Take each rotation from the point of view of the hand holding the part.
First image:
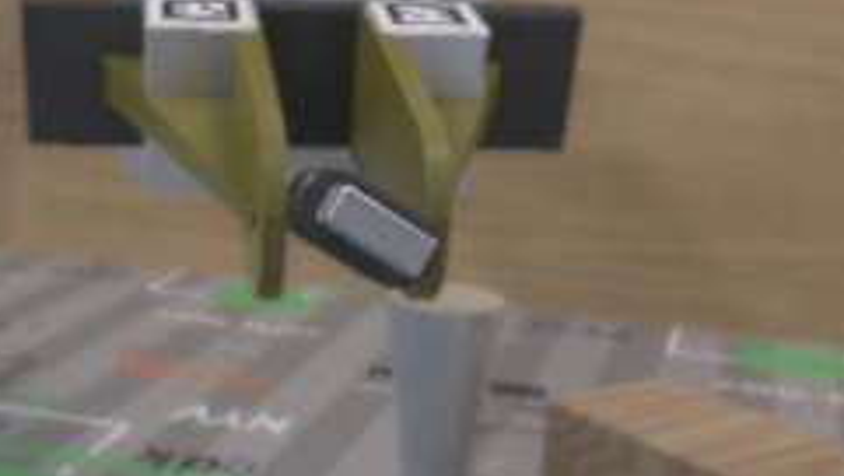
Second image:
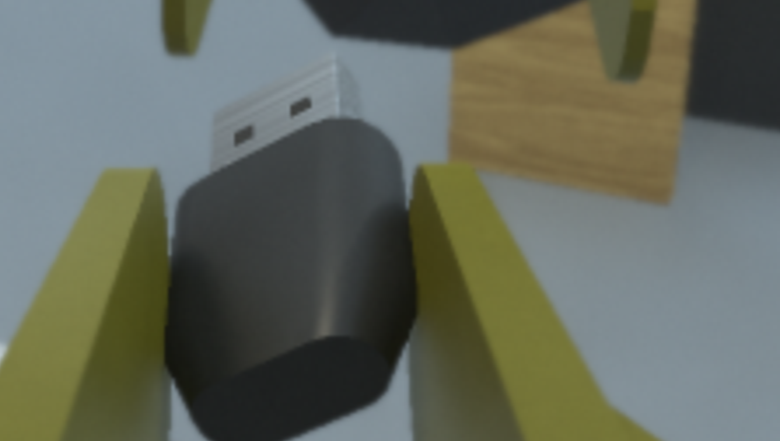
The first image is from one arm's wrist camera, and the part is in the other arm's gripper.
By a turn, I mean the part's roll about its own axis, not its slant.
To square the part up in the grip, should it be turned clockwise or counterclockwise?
Clockwise
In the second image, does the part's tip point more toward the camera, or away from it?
Away
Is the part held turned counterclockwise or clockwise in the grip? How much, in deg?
31° counterclockwise
